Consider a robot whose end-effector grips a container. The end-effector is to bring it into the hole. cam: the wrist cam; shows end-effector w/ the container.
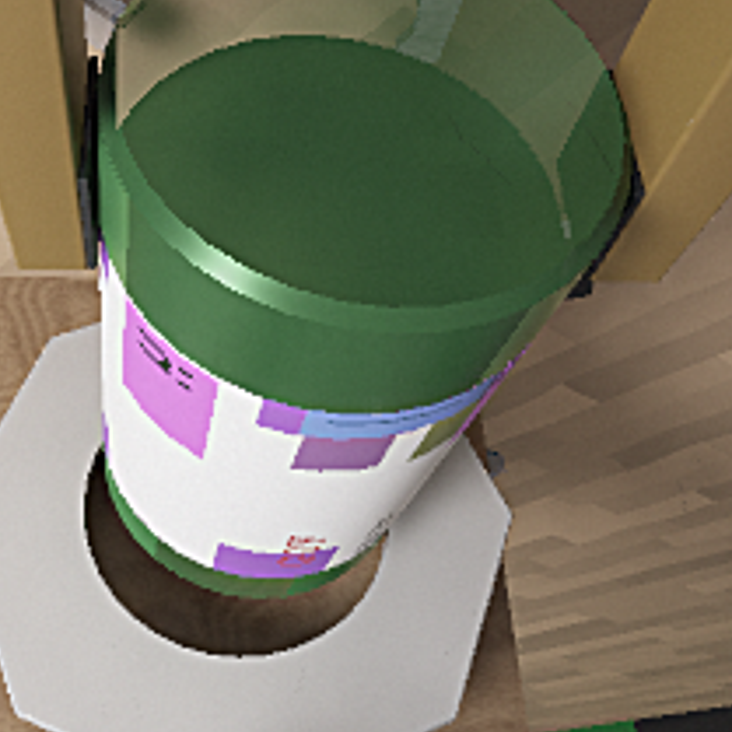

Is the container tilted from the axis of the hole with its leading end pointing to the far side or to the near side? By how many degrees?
1 deg to the far side
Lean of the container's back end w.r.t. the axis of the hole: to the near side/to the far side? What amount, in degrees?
1 deg to the near side
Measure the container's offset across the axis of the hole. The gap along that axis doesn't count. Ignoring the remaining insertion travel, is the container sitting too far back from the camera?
Yes.
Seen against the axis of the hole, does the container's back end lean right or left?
Right
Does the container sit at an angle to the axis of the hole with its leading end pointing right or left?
Left
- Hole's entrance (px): (236, 504)
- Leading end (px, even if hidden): (252, 454)
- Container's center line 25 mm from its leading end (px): (268, 404)
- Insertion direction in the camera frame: [-0.02, 0.48, 0.88]
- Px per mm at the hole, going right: 4.5
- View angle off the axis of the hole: 23 deg
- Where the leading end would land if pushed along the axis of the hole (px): (250, 465)
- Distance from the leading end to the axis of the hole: 10.1 mm
